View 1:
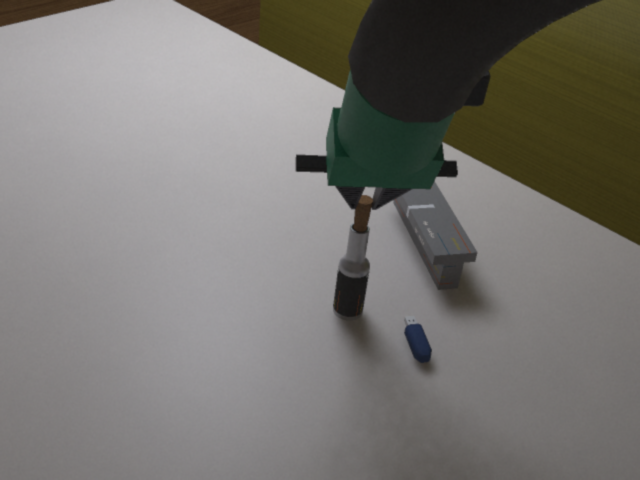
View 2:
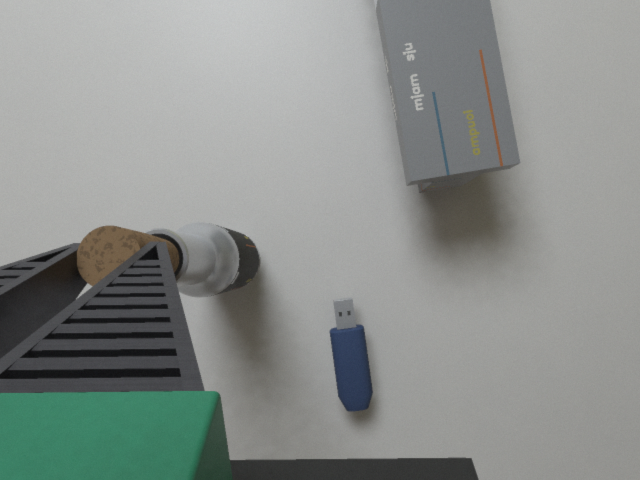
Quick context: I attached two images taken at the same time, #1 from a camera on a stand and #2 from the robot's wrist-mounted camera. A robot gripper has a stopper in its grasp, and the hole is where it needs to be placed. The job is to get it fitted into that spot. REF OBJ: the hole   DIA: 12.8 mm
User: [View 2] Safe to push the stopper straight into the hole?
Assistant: Yes. It's lined up and straight, so slide it straight in.
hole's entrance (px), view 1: [359, 227]
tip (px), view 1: [360, 227]
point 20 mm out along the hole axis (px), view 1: [363, 206]
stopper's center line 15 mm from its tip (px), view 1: [362, 211]
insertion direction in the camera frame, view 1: [-0.09, 0.80, 0.60]
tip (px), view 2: [158, 259]
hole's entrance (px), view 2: [158, 258]
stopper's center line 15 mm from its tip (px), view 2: [133, 258]
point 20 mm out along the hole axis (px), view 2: [121, 258]
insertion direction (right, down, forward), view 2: [0.01, 0.04, 1.00]
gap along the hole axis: 0 mm
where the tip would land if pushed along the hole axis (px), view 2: [159, 259]
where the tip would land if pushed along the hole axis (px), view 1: [360, 227]
